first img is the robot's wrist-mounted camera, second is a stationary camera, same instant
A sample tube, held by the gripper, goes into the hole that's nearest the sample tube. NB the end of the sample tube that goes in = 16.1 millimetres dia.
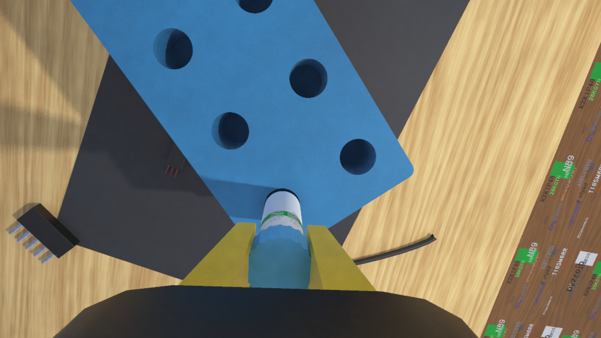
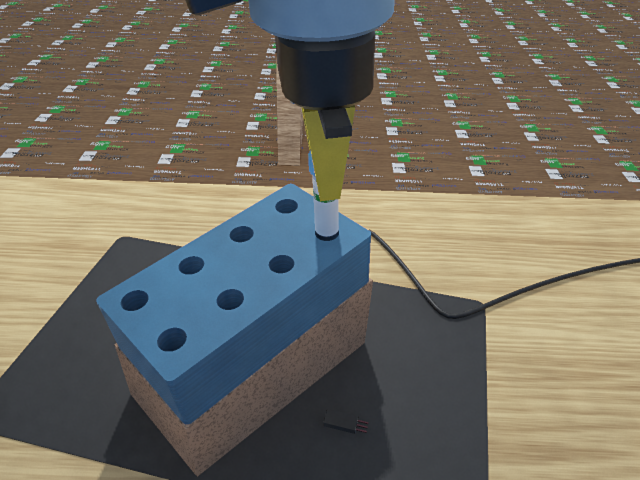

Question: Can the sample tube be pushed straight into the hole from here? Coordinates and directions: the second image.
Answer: Yes. It's lined up and straight, so push it straight in.
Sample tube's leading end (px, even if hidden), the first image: [282, 207]
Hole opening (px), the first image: [282, 205]
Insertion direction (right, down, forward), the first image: [-0.04, -0.19, 0.98]
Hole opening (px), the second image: [327, 232]
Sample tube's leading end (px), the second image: [326, 229]
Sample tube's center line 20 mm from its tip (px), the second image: [326, 206]
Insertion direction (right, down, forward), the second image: [0.03, 0.73, 0.68]
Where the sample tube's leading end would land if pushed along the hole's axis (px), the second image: [327, 232]
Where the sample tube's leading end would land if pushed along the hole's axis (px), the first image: [282, 205]
